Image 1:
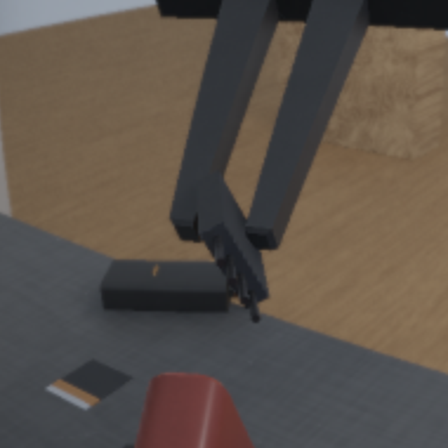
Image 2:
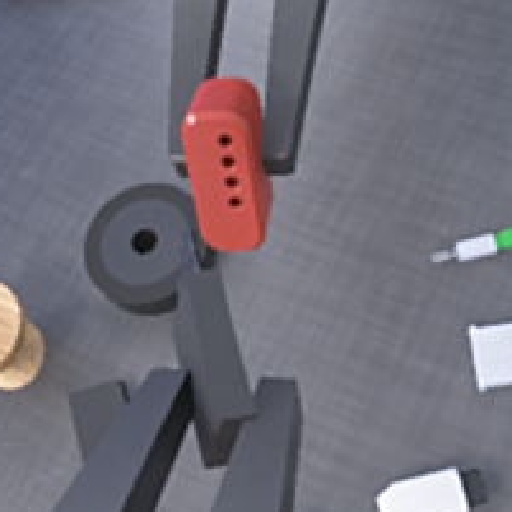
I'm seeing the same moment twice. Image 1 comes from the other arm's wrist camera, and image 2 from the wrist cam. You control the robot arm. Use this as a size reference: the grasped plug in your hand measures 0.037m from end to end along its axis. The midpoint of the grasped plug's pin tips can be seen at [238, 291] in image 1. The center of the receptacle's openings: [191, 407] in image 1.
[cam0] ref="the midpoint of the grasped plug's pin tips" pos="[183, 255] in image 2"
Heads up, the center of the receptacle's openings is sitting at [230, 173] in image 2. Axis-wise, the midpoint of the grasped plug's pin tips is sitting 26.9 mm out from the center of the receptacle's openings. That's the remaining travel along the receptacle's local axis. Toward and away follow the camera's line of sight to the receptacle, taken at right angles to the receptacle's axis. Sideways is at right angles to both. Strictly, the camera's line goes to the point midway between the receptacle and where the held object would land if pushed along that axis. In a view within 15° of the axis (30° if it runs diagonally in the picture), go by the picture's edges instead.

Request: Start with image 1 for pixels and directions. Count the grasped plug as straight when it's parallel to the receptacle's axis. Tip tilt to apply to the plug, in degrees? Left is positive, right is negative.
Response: +9°
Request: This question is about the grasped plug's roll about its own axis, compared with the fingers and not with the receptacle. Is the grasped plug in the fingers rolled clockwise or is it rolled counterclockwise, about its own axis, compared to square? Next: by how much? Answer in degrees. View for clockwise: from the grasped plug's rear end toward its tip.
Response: clockwise, 24°
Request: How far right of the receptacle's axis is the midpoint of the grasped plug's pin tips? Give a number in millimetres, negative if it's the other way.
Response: 4.5
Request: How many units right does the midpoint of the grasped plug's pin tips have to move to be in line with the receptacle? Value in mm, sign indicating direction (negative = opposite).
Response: -4.5
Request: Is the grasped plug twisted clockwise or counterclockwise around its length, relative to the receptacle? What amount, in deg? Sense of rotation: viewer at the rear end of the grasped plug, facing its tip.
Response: clockwise, 18°
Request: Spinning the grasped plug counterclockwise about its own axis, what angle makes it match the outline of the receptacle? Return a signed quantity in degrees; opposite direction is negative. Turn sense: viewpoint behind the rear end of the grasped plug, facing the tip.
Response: 18
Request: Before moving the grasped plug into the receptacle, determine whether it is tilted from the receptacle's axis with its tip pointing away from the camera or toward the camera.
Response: toward
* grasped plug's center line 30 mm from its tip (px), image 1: [229, 224]
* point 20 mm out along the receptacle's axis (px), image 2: [213, 231]
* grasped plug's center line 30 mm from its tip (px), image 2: [218, 403]
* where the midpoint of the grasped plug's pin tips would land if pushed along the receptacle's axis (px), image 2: [209, 175]
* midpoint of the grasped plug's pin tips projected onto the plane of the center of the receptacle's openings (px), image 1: [216, 410]
